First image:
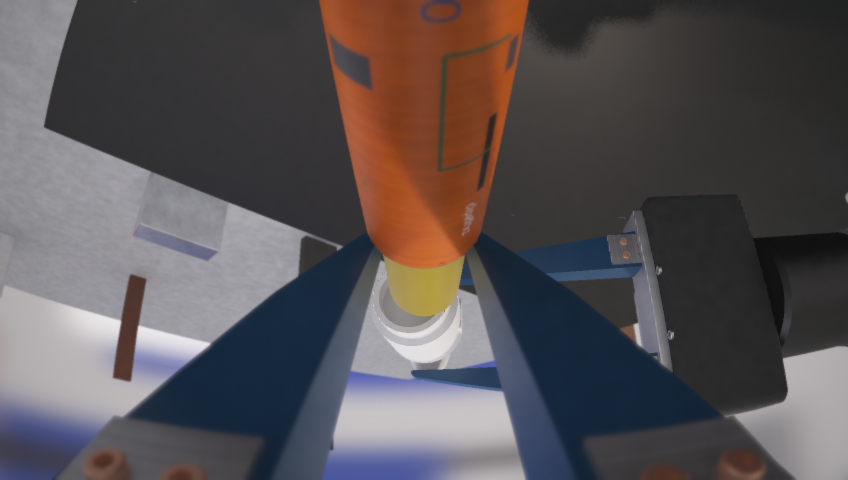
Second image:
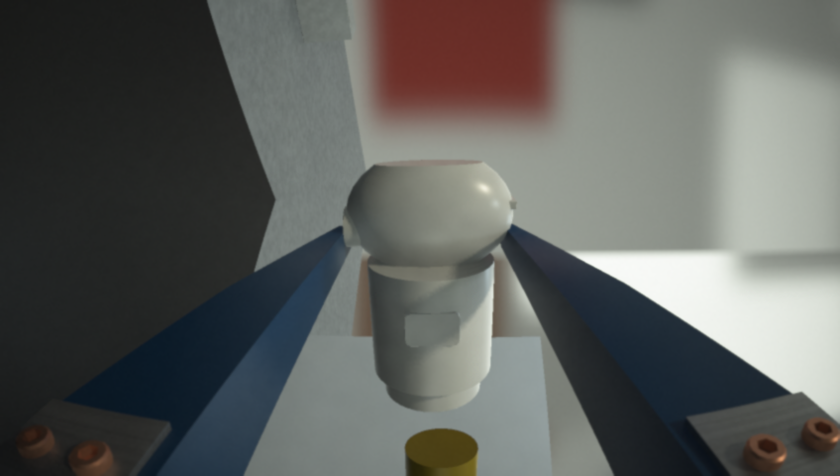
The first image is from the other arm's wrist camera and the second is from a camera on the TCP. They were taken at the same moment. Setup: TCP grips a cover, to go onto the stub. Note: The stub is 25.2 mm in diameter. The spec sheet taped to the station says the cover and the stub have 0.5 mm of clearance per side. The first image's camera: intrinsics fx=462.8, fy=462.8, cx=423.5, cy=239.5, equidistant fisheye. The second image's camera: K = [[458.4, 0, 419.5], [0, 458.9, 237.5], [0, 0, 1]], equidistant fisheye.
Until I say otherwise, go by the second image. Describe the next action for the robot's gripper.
Swing the cover's rear end 8° away from the camera, pivoting on its leading end. Shift the cover 3 mm right and 6 mm towards the camera. Then guide it straight on.
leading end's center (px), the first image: [410, 296]
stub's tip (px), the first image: [424, 283]
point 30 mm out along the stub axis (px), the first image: [424, 309]
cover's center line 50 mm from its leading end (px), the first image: [426, 328]
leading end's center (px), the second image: [432, 384]
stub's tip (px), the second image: [441, 446]
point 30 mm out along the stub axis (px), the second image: [442, 369]
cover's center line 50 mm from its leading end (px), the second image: [430, 241]
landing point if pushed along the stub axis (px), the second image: [432, 438]
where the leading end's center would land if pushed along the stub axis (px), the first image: [408, 275]
